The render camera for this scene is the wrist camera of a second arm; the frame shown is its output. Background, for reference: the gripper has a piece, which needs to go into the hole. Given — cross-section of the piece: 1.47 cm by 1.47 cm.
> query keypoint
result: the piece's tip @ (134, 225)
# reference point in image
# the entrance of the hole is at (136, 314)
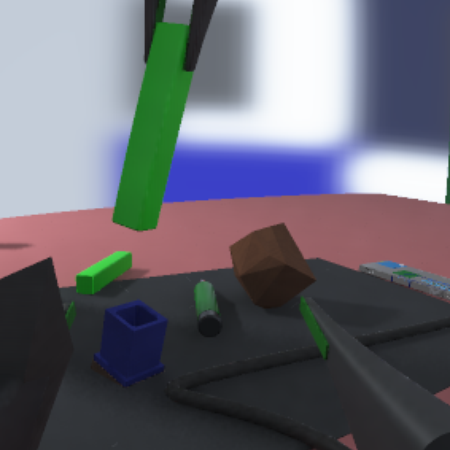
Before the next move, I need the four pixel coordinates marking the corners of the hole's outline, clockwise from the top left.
(113, 310), (138, 303), (159, 318), (134, 326)
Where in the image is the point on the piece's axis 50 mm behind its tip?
(161, 106)
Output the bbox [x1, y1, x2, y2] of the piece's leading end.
[111, 219, 156, 231]
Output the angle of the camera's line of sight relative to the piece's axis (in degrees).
77°
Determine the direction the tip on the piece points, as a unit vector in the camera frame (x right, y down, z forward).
[-0.23, 0.92, 0.31]
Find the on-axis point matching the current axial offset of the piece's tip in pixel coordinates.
(151, 226)
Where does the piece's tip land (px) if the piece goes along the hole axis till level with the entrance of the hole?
(120, 314)
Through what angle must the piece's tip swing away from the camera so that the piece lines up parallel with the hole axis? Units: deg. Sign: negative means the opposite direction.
7
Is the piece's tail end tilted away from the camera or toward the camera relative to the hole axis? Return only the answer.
away
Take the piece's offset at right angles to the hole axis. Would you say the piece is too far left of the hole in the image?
Yes
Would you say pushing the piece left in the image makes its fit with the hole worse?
Yes
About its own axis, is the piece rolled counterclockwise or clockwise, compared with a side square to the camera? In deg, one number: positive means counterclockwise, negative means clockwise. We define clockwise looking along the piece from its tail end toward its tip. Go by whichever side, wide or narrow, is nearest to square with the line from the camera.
-32
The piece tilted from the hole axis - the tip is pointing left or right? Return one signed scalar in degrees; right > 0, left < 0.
-3
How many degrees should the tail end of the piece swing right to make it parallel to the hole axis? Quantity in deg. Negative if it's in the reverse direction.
-3
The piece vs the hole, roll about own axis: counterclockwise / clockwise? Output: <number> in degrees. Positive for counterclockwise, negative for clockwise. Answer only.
15
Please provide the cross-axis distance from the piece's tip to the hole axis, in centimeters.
0.74 cm
